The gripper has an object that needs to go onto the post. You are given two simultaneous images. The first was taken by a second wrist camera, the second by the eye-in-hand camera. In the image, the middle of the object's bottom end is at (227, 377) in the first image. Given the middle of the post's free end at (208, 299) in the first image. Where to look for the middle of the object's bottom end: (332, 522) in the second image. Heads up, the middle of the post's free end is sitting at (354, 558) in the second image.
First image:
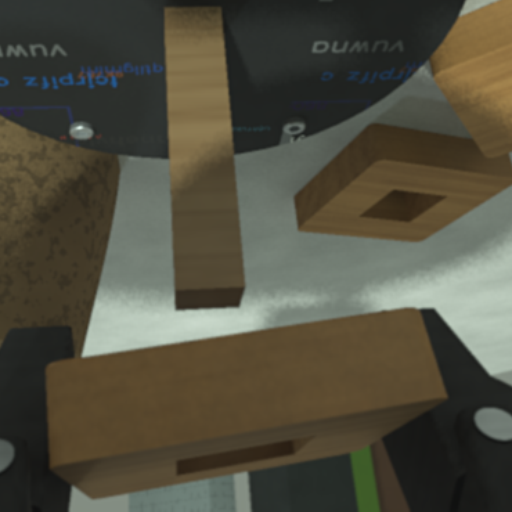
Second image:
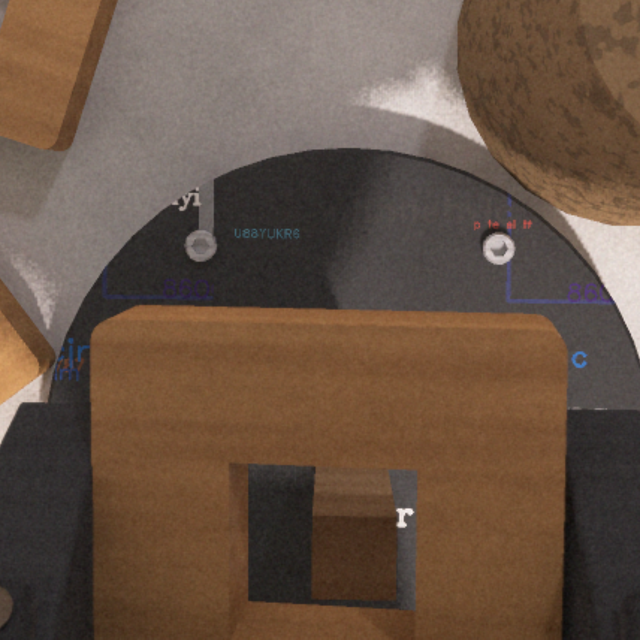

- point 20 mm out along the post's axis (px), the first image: (218, 460)
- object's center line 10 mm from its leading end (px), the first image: (241, 455)
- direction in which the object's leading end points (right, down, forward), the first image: [-0.17, -0.86, 0.48]
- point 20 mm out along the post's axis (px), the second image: (358, 632)
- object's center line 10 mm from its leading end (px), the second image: (321, 558)
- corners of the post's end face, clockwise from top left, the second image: (312, 515), (397, 517), (396, 600), (311, 599)
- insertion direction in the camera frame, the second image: [0.03, -0.04, 1.00]
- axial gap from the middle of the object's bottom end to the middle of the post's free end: 9.0 mm
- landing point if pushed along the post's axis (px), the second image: (332, 497)
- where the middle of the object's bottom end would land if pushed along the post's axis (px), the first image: (223, 312)

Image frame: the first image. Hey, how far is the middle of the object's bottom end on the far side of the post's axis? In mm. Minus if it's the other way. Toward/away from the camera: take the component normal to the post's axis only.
6.7

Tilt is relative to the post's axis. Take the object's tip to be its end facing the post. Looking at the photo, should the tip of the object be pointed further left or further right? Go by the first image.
It should be pointed further right.

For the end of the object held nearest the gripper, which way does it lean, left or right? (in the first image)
right

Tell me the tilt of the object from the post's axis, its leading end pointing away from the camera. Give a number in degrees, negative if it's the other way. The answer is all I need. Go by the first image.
1

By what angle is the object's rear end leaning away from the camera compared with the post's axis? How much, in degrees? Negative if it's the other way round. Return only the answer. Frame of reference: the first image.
-1

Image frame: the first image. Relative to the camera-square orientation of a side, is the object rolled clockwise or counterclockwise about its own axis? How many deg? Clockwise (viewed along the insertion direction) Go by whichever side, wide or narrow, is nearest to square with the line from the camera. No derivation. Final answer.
clockwise, 6°
